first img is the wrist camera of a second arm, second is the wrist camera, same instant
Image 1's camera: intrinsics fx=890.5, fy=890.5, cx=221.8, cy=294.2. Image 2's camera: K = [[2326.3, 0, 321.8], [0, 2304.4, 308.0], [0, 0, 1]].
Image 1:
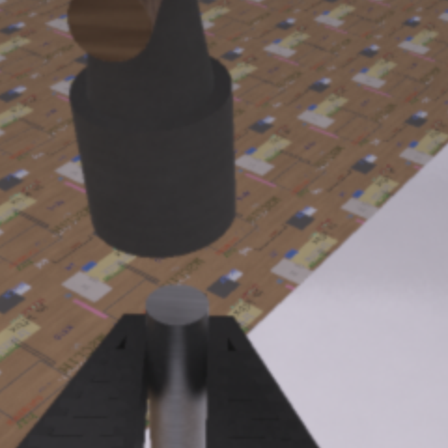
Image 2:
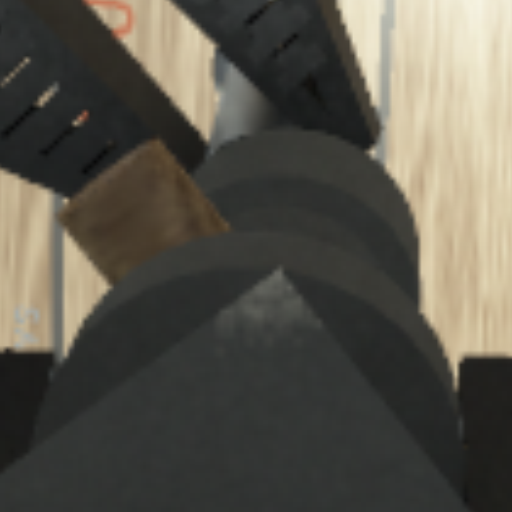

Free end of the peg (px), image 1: (177, 304)
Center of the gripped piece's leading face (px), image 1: (163, 211)
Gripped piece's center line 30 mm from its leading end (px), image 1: (143, 22)
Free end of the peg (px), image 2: (254, 186)
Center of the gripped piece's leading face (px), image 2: (291, 252)
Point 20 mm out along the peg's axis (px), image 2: (242, 258)
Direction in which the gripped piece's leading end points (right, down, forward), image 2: [0.03, -0.25, 0.97]
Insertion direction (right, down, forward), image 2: [0.02, -0.35, 0.94]
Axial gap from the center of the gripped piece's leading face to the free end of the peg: 0.0149 m
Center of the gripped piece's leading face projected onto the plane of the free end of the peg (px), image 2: (297, 199)
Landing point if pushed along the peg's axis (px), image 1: (165, 289)
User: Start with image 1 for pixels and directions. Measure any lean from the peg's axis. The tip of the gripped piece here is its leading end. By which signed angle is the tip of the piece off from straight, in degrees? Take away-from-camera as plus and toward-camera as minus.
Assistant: +5°
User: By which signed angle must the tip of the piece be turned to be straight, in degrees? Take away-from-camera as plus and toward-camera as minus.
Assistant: -5°
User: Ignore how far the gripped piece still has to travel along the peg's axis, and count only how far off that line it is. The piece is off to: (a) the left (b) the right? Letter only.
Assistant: a
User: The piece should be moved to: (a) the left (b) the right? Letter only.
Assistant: b
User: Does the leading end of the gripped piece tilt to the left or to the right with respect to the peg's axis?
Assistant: Right
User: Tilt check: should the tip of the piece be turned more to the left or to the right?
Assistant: left
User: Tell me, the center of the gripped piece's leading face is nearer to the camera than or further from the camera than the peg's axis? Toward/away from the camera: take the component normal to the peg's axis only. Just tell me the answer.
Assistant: Further
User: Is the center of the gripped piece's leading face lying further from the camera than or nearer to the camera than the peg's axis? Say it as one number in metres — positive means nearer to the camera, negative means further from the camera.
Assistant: -0.0037
